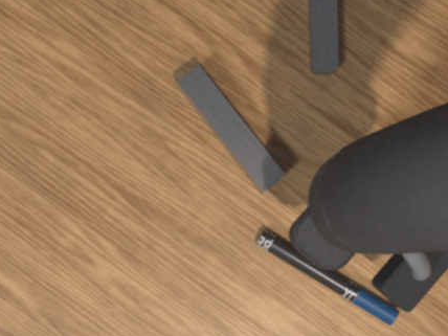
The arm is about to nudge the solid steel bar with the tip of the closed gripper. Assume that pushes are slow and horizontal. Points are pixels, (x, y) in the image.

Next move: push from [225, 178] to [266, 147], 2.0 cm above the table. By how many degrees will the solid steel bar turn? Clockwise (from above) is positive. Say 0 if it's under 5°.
-29
